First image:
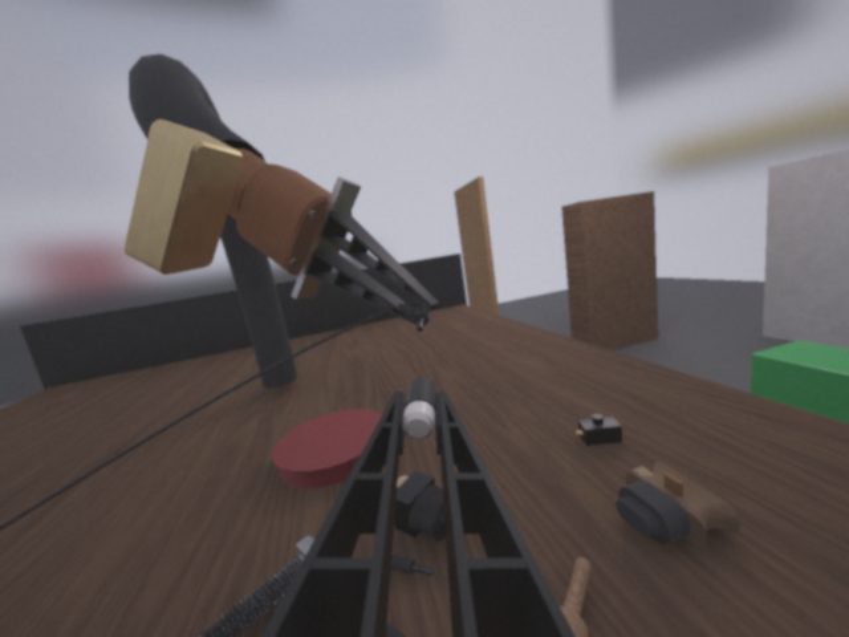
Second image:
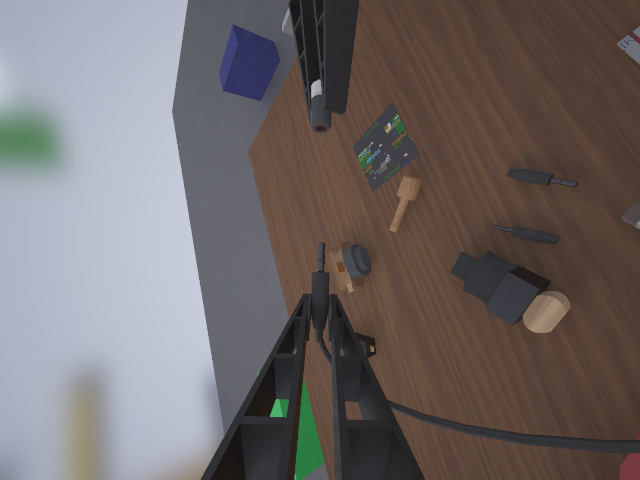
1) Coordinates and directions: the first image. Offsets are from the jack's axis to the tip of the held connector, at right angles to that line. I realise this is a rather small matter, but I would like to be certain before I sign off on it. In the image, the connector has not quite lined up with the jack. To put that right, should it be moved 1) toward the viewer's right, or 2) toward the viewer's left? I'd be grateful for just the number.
1
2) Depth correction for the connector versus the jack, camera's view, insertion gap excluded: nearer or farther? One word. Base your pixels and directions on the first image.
farther
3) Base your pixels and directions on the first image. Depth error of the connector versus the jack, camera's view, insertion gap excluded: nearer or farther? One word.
nearer
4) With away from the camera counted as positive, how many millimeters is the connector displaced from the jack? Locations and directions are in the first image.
-1 mm
